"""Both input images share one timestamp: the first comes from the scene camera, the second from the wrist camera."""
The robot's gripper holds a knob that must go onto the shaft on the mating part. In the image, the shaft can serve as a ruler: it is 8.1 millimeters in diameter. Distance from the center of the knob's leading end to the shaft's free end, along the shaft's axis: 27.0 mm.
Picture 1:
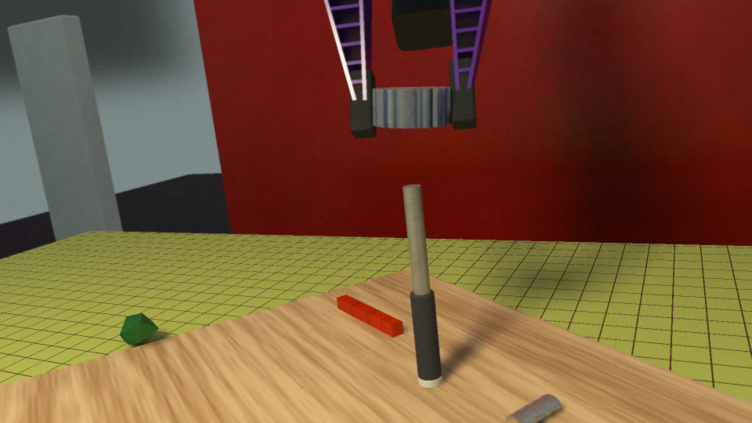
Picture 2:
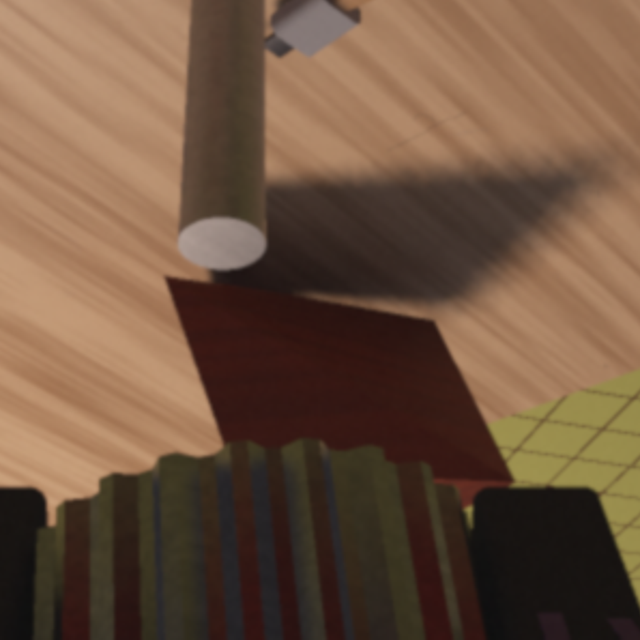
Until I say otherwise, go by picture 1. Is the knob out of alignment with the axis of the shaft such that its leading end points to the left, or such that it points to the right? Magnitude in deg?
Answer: 5 degrees left
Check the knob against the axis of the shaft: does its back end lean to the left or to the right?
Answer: right
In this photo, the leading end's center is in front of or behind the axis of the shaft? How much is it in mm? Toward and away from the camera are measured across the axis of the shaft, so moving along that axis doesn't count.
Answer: 1.7 mm in front
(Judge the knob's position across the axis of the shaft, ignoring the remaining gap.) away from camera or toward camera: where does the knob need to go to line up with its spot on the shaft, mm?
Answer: away from camera, 1.7 mm
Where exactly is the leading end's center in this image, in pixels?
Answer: (412, 124)
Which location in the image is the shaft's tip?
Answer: (411, 186)
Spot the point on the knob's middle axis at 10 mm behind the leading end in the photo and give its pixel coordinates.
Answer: (412, 101)
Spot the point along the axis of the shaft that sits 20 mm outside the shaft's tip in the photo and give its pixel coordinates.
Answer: (407, 141)
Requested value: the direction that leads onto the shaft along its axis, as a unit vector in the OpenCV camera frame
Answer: [0.11, 0.97, 0.21]
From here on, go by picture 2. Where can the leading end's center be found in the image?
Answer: (251, 545)
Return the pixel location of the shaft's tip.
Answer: (221, 244)
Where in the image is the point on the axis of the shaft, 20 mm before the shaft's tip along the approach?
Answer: (216, 451)
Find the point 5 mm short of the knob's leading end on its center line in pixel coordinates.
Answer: (257, 611)
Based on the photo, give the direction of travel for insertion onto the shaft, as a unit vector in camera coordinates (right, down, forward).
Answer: [0.00, -0.70, 0.72]
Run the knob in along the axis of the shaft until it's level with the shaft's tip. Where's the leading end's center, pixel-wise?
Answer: (252, 252)
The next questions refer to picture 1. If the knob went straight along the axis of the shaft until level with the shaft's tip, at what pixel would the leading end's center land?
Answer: (417, 186)
